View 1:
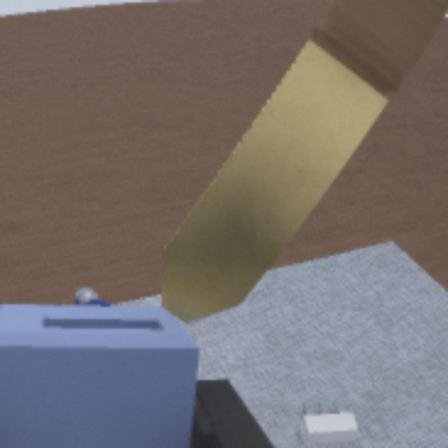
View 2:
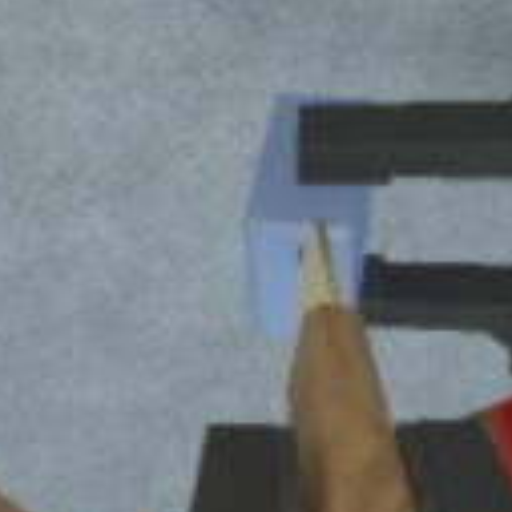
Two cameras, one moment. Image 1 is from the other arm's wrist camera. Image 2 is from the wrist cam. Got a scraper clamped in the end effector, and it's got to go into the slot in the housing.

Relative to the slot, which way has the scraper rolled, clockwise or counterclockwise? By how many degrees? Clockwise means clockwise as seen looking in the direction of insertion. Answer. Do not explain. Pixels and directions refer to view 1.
Clockwise, 12 degrees
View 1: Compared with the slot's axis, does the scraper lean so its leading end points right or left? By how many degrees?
Left, 32 degrees
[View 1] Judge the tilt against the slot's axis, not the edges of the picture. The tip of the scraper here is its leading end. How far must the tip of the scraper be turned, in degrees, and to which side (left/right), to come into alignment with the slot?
32 degrees, right
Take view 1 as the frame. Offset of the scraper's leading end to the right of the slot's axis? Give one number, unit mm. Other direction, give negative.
+11.6
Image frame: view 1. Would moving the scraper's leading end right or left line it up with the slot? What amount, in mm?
Left, 11.6 mm
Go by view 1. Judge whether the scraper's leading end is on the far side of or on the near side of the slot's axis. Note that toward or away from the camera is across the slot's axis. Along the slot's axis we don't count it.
Far side
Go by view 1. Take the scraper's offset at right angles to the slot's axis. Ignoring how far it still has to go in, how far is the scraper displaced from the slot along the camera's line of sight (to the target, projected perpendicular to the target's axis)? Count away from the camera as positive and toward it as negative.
+2.8 mm
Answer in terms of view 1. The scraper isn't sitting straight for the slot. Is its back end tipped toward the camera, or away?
Toward
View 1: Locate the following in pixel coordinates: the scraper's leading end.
(173, 314)
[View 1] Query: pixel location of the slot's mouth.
(102, 323)
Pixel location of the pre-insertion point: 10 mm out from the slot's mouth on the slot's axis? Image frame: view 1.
(105, 263)
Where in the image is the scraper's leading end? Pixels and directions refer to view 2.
(307, 247)
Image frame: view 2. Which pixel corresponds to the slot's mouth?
(314, 283)
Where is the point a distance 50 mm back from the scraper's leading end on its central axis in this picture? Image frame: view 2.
(325, 356)
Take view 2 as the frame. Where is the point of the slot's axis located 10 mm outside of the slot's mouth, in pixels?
(306, 324)
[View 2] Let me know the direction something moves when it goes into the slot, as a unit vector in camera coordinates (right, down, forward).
[0.18, -0.73, 0.66]
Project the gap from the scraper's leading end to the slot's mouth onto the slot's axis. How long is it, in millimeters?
1.5 mm
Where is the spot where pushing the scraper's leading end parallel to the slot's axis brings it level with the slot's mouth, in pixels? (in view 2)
(309, 241)
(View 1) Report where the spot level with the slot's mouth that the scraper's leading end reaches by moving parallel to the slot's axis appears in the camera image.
(173, 323)
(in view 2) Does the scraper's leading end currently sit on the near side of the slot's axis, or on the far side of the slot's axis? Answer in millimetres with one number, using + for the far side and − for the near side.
-11.6
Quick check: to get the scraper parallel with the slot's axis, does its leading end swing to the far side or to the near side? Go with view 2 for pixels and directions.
Near side
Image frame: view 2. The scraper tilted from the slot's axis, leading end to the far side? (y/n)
Yes
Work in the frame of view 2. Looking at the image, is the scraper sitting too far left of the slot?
Yes
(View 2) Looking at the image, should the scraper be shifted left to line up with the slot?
No
